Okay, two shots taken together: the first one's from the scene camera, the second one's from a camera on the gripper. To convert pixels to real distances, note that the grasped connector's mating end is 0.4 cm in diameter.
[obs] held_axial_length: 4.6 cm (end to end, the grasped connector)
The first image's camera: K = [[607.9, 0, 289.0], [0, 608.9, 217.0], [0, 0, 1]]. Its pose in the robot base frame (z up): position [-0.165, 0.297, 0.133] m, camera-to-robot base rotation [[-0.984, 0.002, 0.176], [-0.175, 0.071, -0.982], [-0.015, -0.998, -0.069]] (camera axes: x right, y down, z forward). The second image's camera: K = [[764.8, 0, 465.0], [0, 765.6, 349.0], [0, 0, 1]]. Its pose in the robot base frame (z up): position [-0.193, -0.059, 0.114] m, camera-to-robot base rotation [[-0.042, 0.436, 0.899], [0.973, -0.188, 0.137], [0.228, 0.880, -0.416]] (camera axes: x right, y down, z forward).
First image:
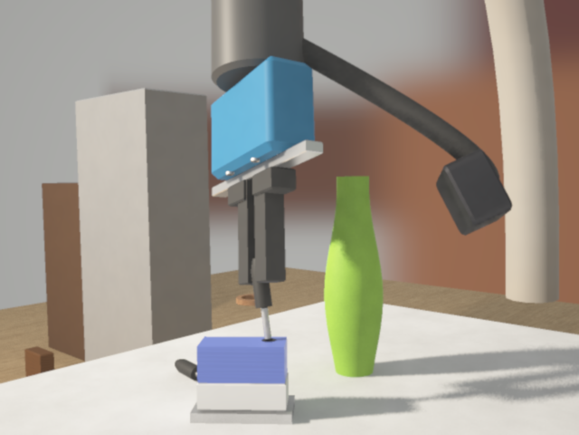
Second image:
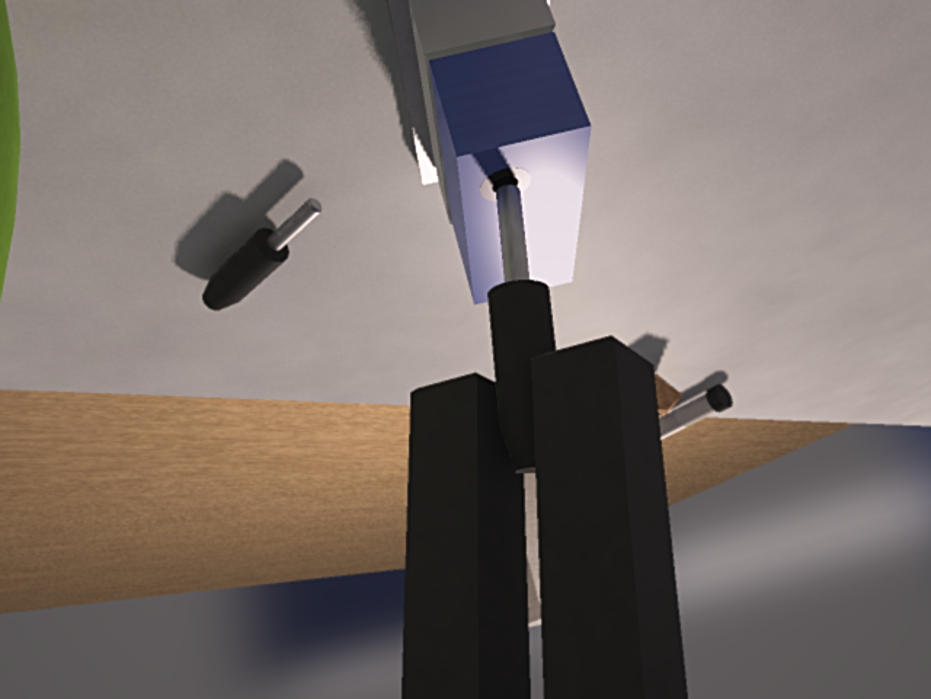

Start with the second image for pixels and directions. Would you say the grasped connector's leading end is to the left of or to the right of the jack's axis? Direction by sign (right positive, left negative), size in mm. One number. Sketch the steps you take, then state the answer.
Tip at (507, 188), jack at (505, 184)
Gap along the axis ≈ 0.4 mm
Pushed straight in, it lands at (507, 186)
Its miss has a component of 1.3 px right
Scale that way ≈ 6.22 px/mm
Offset = 1.3 / 6.22 = 0.2 mm
=> 0.2
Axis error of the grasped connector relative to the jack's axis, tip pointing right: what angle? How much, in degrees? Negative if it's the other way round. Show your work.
Tip at (507, 188)
30 mm back along its center line: (526, 365)
If it were straight, that would be at (559, 351)
The difference has a component of 36.7 px left
At about 6.78 px/mm, that's 36.7 / 6.78 = 5.4 mm
Its back end leans asin(5.4 / 30) = 10° that way, so its tip points right
=> 10
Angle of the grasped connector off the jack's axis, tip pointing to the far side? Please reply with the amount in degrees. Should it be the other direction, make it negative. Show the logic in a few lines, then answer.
If it were straight, the grasped connector would be seen about 55° from end-on
It's seen about 61° from end-on
Its back end leans 61 - 55 = 6° to the far side, so its tip points to the near side
=> -6
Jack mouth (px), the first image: (269, 340)
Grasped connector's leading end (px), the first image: (268, 339)
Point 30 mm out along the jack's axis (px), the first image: (268, 287)
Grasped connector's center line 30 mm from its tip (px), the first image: (261, 285)
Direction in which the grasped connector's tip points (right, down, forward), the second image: [-0.08, -0.95, 0.30]
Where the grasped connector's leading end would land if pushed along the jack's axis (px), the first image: (268, 340)
